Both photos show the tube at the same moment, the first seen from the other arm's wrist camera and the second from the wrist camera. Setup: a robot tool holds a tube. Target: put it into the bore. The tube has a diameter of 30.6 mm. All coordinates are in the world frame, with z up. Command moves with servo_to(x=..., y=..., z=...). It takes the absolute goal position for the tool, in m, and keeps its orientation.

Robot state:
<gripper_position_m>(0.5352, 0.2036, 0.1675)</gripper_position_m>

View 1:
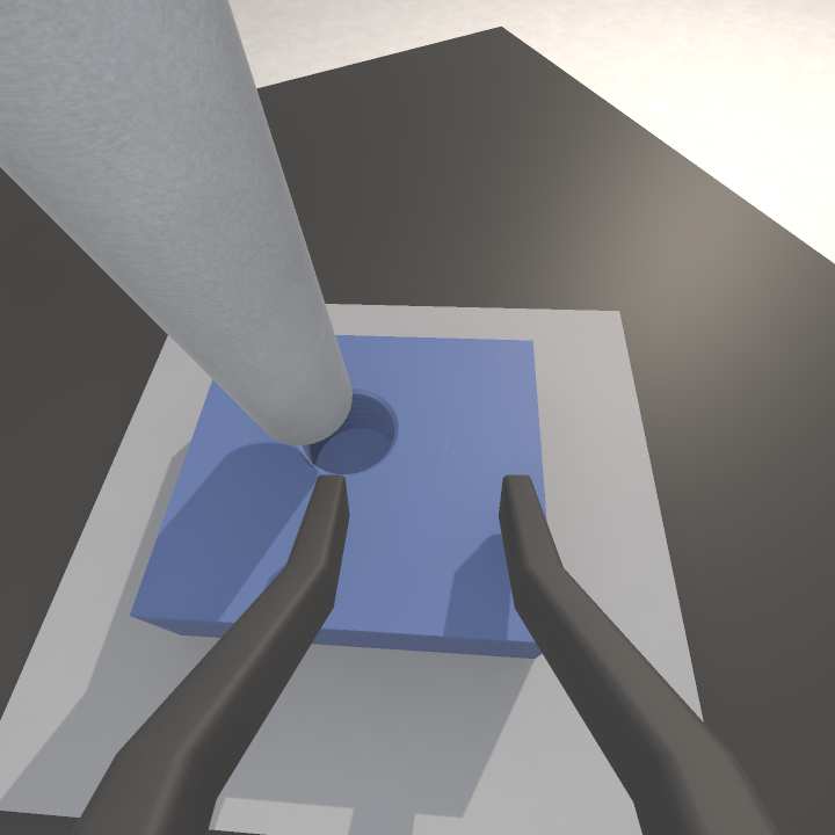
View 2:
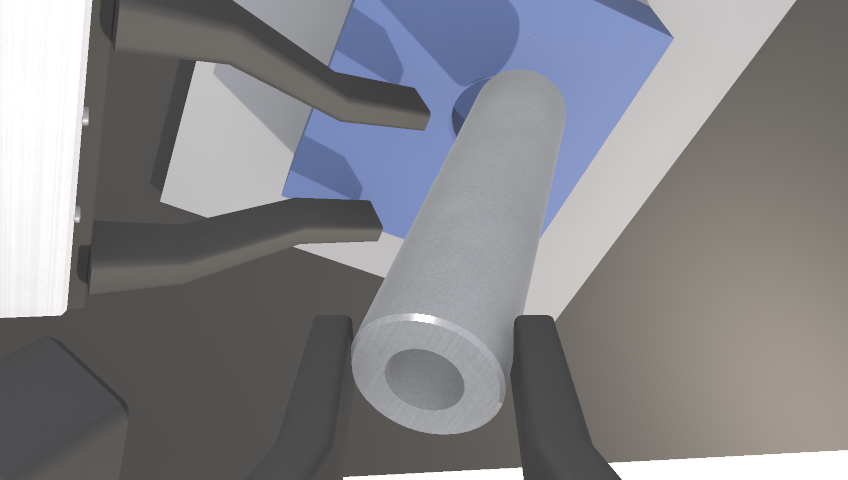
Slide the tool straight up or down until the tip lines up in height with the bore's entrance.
servo_to(x=0.5352, y=0.2036, z=0.1524)
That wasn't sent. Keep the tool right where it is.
servo_to(x=0.5352, y=0.2036, z=0.1675)
